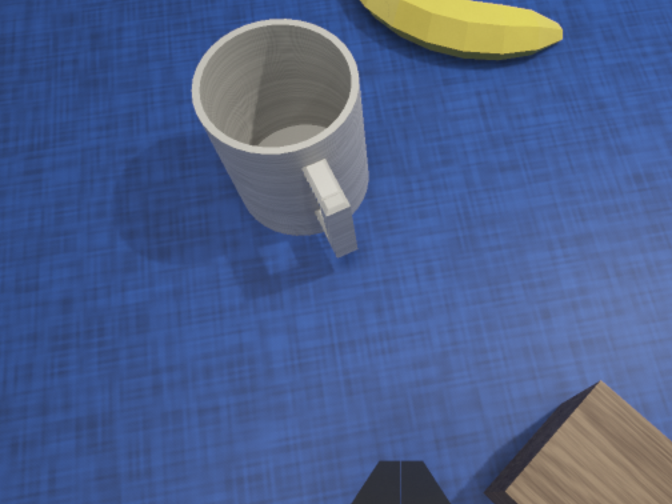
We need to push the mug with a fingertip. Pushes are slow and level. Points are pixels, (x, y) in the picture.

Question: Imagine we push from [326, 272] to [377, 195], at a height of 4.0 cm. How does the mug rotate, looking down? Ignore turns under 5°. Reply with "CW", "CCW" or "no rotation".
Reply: CCW
